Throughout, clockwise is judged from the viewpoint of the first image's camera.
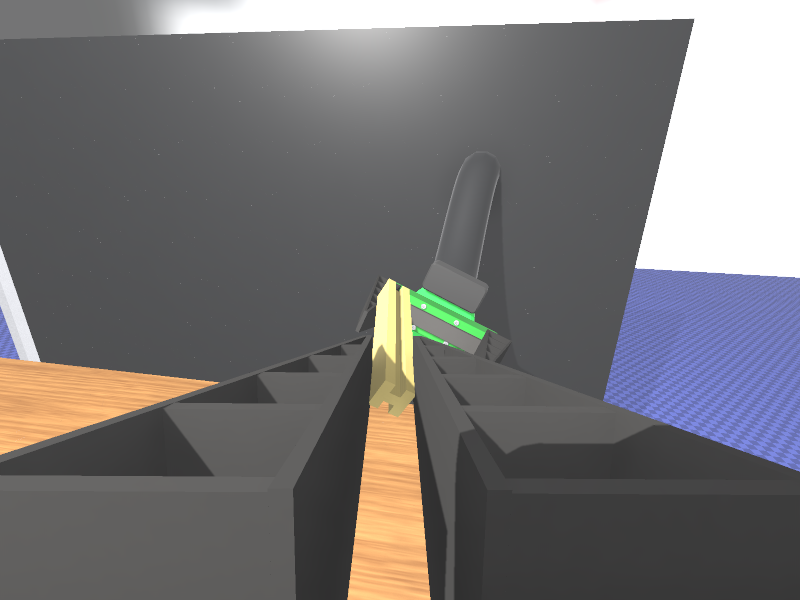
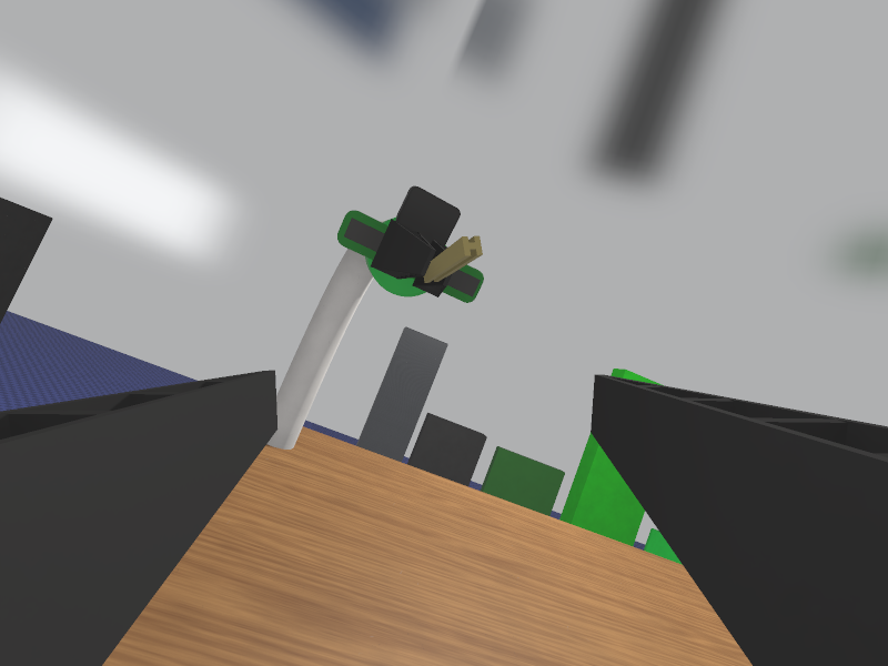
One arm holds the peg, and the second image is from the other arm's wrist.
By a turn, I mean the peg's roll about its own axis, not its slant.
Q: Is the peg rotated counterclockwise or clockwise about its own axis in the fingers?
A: clockwise
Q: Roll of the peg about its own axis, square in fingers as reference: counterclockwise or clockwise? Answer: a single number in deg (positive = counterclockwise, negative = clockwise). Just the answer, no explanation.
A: -30
